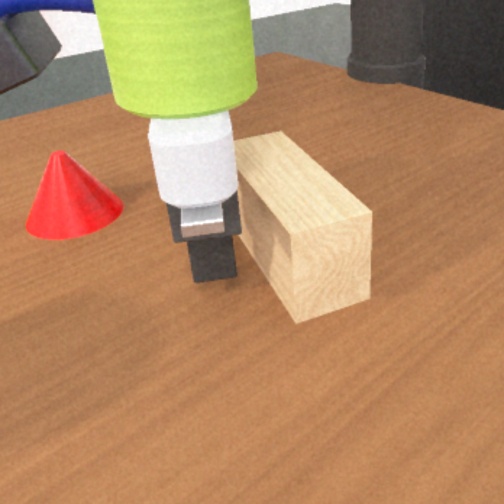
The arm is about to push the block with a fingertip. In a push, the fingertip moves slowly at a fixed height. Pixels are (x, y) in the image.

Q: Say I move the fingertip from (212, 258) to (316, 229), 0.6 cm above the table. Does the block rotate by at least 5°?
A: Yes.
